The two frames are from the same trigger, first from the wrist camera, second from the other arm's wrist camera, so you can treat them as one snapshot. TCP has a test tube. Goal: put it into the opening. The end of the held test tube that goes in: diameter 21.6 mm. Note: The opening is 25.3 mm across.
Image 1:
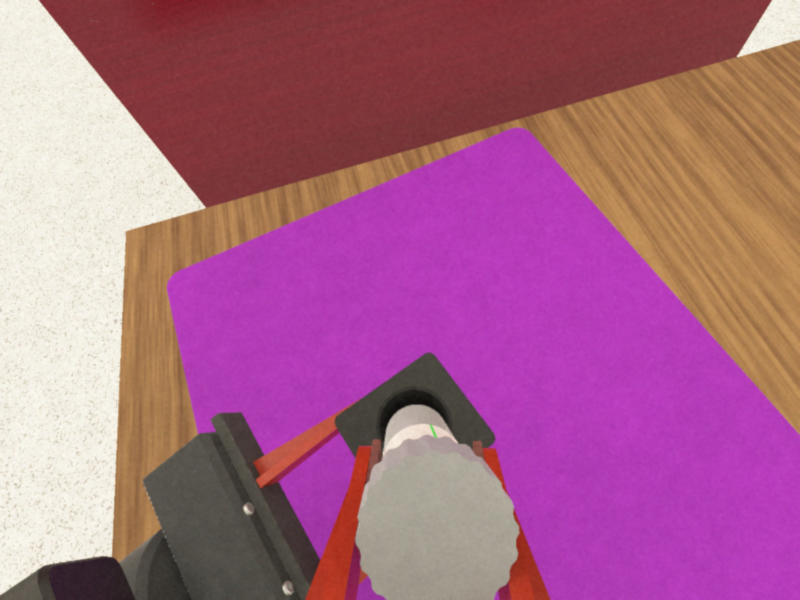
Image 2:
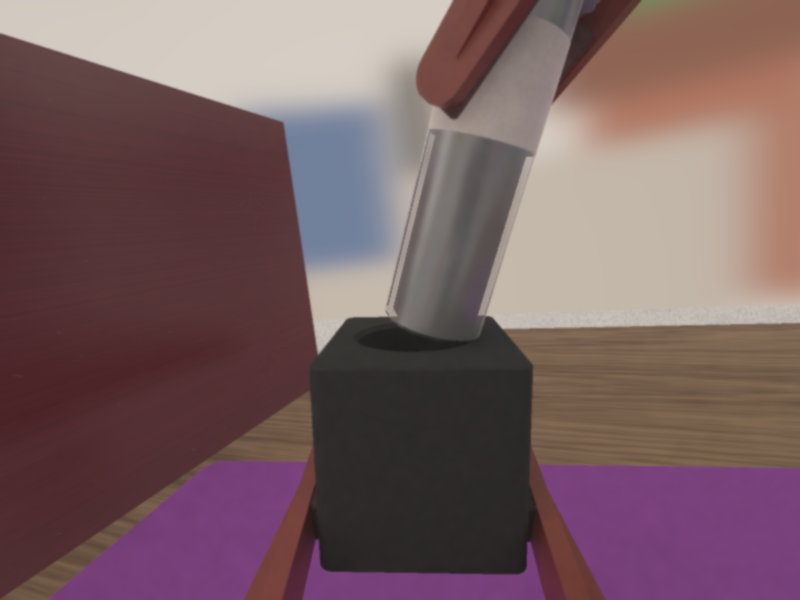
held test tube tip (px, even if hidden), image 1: (416, 436)
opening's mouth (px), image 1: (414, 424)
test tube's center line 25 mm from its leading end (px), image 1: (420, 453)
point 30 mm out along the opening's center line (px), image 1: (411, 414)
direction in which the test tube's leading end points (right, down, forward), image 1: [0.00, 0.11, 0.99]
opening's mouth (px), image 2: (414, 334)
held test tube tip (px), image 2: (431, 324)
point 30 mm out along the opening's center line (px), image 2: (412, 199)
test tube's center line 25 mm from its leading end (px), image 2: (462, 212)
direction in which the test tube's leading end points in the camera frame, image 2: [-0.23, 0.93, 0.27]
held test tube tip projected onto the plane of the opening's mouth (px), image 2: (431, 336)
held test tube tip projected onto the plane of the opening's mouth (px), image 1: (416, 436)
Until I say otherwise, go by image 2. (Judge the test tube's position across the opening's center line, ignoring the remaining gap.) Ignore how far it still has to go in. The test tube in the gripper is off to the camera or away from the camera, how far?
To the camera, 1.6 mm.
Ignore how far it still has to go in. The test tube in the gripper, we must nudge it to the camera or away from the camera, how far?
Away from the camera, 1.6 mm.
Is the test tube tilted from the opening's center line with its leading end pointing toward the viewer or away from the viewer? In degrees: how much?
6 deg away
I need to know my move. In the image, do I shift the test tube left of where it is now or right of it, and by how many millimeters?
Left of it, 3.9 mm
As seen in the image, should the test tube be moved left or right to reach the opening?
Left
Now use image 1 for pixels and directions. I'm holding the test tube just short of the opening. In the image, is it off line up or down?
down
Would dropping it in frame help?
No
